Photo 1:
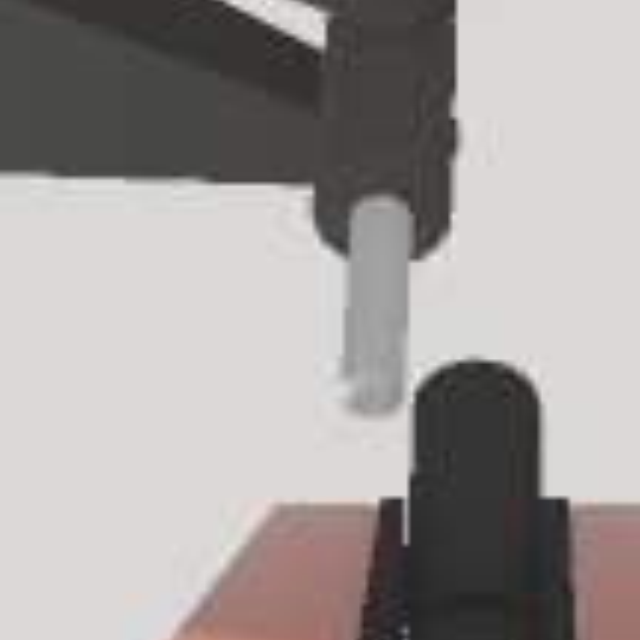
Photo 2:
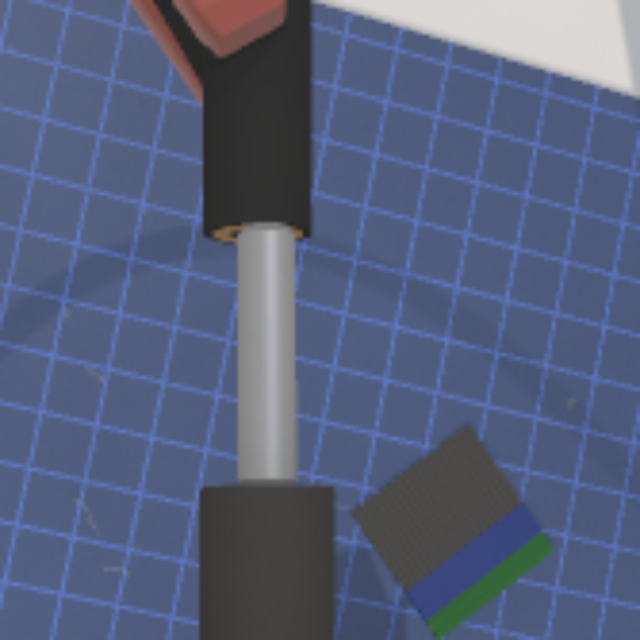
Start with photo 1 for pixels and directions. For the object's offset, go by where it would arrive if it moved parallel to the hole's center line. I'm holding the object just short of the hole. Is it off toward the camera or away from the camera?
It's off away from the camera.
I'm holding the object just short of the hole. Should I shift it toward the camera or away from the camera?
I should shift it toward the camera.
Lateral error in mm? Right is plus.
-6 mm
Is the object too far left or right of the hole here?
left
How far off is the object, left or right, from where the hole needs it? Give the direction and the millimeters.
6 mm left
